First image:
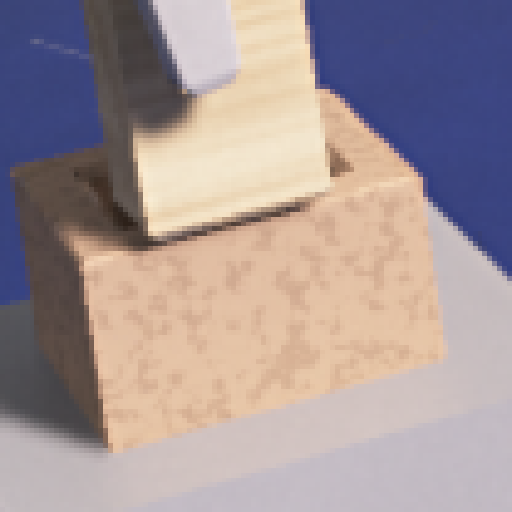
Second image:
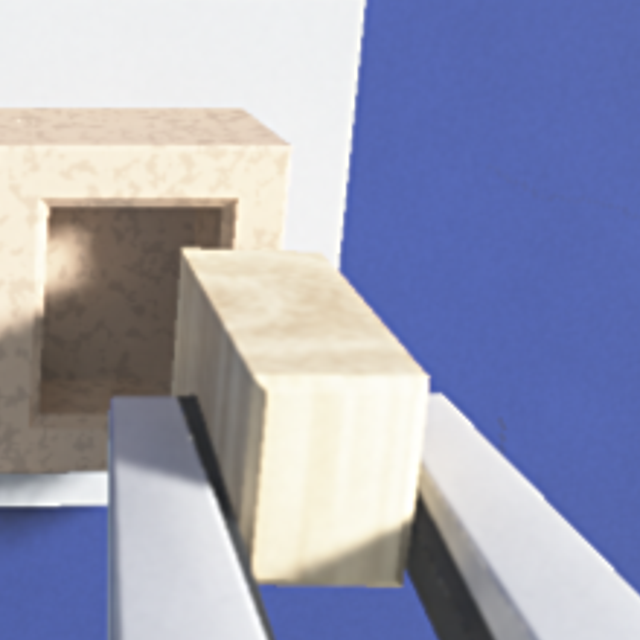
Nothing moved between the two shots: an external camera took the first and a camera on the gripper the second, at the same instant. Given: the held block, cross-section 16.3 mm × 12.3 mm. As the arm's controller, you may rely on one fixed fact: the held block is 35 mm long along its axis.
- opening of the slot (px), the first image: (211, 169)
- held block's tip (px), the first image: (224, 204)
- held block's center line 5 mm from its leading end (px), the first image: (215, 149)
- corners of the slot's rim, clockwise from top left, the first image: (83, 169), (289, 117), (341, 169), (127, 225)
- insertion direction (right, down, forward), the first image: [0.11, 0.97, 0.22]
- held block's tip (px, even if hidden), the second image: (242, 334)
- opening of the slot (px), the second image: (131, 315)
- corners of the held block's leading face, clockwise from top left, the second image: (190, 256), (307, 258), (292, 410), (179, 408)
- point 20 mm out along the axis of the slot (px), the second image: (178, 392)
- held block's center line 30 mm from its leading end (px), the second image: (317, 462)
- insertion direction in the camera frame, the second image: [-0.05, -0.32, 0.95]
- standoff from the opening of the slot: 1 mm
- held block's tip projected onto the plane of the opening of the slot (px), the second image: (240, 332)
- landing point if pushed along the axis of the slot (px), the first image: (224, 210)

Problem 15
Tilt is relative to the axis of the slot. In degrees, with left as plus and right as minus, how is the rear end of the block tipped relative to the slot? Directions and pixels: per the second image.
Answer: +4°

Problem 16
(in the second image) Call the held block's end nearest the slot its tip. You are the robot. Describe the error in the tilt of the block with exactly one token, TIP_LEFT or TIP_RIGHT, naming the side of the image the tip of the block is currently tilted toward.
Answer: TIP_RIGHT

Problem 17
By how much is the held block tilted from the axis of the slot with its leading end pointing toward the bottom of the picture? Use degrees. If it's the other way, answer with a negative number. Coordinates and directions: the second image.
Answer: 0

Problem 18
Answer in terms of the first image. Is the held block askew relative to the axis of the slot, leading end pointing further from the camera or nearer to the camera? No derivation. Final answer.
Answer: nearer

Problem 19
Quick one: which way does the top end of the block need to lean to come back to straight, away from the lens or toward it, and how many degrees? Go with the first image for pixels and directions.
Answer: Toward the lens, 3°
